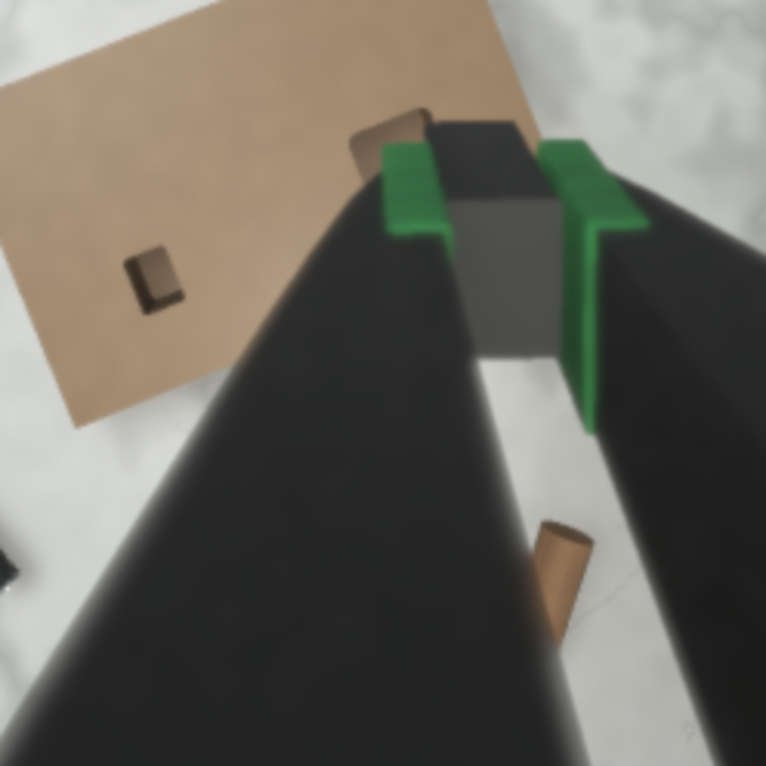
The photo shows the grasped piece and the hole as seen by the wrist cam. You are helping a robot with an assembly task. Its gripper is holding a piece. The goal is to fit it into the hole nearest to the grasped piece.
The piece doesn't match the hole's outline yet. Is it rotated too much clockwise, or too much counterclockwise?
It's rotated too much clockwise.
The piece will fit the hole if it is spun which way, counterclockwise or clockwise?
counterclockwise
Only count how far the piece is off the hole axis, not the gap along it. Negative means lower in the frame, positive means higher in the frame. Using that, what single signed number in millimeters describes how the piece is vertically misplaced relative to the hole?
+1.6 mm
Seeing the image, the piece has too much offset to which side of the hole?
The right
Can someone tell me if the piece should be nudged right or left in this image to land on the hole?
It should be nudged left.
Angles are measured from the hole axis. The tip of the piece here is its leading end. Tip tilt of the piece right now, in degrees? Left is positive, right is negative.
-4°
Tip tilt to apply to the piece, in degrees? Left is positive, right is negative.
+4°
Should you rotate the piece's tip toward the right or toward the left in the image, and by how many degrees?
Toward the left, 4°
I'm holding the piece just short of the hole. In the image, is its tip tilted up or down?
Up
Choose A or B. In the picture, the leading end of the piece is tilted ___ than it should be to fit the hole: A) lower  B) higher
B
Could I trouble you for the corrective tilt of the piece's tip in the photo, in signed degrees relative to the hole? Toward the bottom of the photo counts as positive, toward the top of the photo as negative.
+10°
